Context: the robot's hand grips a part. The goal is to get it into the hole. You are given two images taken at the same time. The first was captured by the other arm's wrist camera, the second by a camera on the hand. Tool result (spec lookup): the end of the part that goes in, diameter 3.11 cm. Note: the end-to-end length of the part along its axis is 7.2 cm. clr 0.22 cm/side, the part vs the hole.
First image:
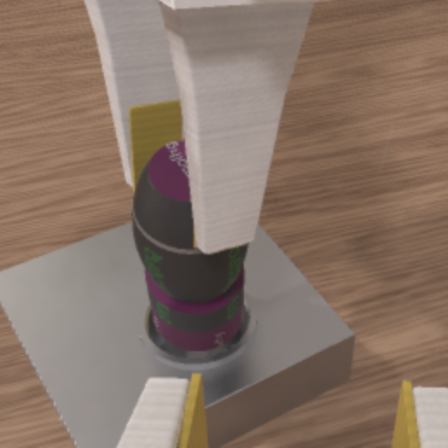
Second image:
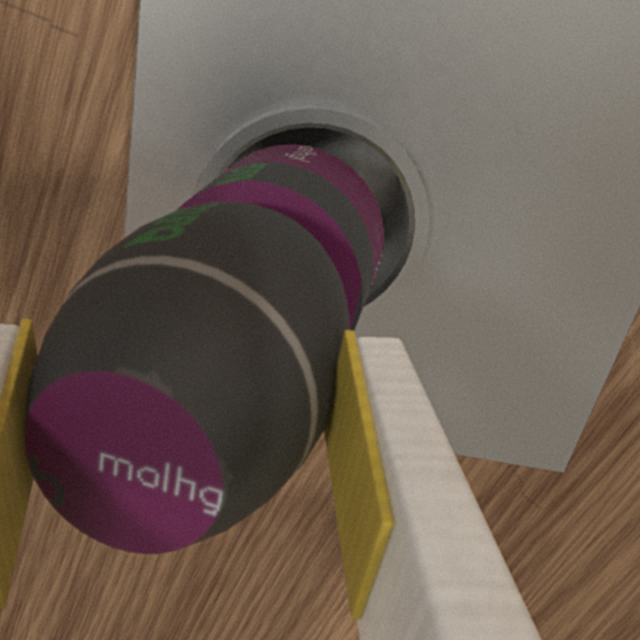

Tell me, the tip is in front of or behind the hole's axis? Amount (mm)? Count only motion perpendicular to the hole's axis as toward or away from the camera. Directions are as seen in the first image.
2 mm in front

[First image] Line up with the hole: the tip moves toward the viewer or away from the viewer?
away

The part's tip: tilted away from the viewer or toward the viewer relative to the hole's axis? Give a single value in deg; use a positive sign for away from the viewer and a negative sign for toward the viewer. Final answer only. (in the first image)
12

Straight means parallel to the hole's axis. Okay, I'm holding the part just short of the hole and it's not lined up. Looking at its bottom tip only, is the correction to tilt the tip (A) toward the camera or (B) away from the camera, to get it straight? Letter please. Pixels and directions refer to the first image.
A

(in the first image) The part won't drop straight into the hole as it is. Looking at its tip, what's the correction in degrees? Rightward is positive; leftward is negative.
+2°

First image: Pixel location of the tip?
(198, 313)

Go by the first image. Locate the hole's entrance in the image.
(197, 317)

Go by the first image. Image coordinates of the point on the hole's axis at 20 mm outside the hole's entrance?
(191, 277)

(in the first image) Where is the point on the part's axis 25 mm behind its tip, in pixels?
(195, 273)

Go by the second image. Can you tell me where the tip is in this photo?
(293, 234)

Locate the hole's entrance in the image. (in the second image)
(306, 229)

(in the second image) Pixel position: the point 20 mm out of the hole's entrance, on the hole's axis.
(305, 276)

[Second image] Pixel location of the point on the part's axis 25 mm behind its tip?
(254, 285)

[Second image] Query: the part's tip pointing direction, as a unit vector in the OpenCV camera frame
[0.32, -0.42, 0.85]

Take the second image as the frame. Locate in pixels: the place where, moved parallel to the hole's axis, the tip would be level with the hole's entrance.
(293, 224)

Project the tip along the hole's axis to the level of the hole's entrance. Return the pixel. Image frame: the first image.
(199, 322)
